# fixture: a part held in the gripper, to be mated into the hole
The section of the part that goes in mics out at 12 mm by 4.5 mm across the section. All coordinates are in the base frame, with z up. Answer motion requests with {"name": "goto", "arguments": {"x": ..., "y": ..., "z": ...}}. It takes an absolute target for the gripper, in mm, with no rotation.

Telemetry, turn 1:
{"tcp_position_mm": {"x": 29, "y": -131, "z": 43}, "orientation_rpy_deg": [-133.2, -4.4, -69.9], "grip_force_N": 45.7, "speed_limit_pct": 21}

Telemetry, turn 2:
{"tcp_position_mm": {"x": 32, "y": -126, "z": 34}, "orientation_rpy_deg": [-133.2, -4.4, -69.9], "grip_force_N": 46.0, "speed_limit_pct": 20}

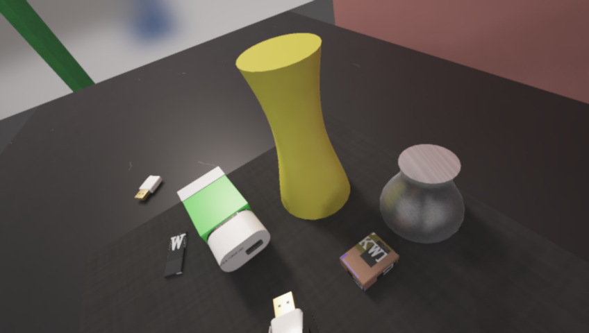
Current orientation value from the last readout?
[-133.2, -4.4, -69.9]

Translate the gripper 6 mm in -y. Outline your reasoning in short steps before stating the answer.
Now at {"x": 32, "y": -126, "z": 34}
Move by {"x": 0, "y": -6, "z": 0}
x: 32 + 0 = 32
y: -126 - 6 = -132
z: 34 + 0 = 34
Answer: {"name": "goto", "arguments": {"x": 32, "y": -132, "z": 34}}

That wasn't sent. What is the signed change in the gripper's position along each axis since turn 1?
{"x": 3, "y": 5, "z": -9}
